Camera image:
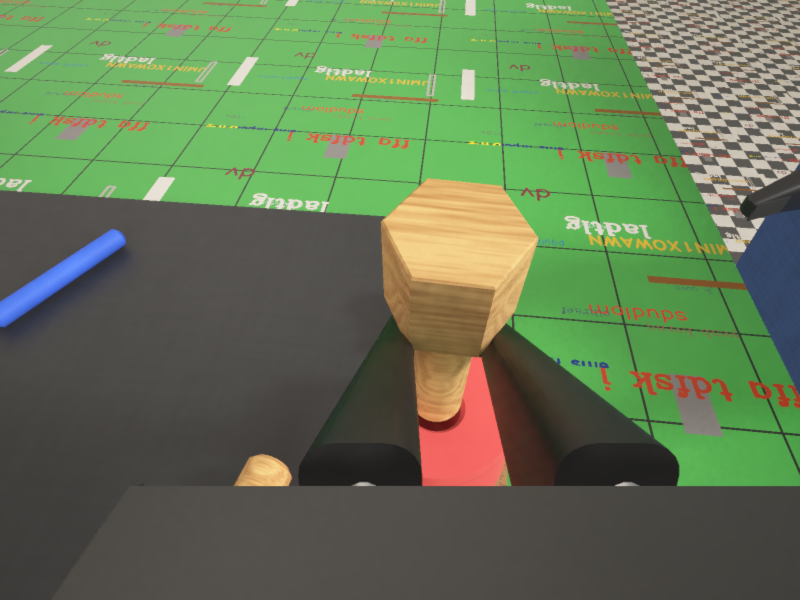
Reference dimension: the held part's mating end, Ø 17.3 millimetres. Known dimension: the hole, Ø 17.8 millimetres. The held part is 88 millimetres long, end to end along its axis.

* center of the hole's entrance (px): (435, 406)
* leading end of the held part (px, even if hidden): (435, 399)
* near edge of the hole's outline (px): (432, 428)
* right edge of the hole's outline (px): (460, 409)
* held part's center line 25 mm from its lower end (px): (440, 366)
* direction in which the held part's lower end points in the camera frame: [0.00, 0.56, 0.83]
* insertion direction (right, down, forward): [-0.02, 0.69, 0.72]
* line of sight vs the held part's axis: 24 degrees
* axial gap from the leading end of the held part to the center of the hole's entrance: 4.0 mm
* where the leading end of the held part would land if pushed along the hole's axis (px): (435, 406)
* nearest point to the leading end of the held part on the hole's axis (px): (436, 399)
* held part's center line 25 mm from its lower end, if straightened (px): (440, 354)
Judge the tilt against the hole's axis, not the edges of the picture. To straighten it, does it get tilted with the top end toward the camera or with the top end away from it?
Top away
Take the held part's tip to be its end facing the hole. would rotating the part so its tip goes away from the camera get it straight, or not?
no
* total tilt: 10 degrees
